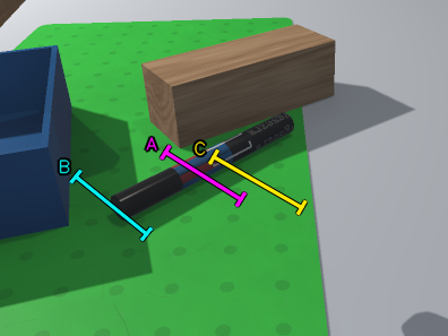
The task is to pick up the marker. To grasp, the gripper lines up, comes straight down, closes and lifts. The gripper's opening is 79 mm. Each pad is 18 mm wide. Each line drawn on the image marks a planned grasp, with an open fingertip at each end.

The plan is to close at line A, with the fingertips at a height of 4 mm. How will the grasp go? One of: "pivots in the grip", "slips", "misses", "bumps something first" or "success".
success
